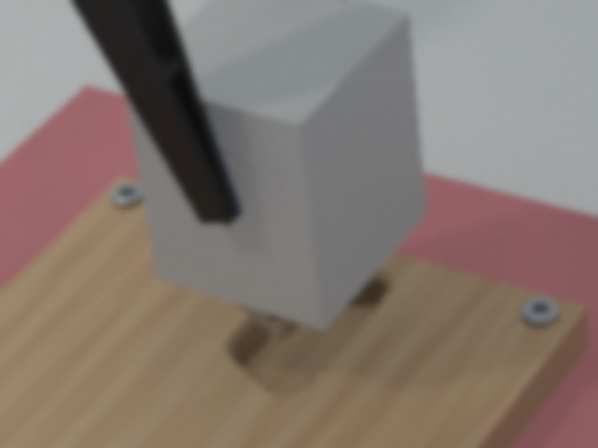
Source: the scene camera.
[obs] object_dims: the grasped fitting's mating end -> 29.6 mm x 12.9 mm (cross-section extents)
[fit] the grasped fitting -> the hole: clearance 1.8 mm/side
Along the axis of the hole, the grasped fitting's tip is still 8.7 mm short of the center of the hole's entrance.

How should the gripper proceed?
It's lined up and straight, so slide it straight in.
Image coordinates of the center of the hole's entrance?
(302, 323)
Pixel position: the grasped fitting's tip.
(297, 281)
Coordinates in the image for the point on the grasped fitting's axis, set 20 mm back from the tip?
(284, 181)
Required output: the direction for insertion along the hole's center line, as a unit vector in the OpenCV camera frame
[0.15, 0.81, 0.57]
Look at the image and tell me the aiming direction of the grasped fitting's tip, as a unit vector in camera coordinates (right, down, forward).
[0.15, 0.81, 0.57]
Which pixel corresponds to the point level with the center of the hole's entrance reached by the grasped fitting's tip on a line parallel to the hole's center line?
(302, 323)
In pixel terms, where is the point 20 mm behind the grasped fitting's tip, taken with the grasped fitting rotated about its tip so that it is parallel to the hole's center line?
(284, 181)
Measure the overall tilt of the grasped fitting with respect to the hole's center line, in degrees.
0
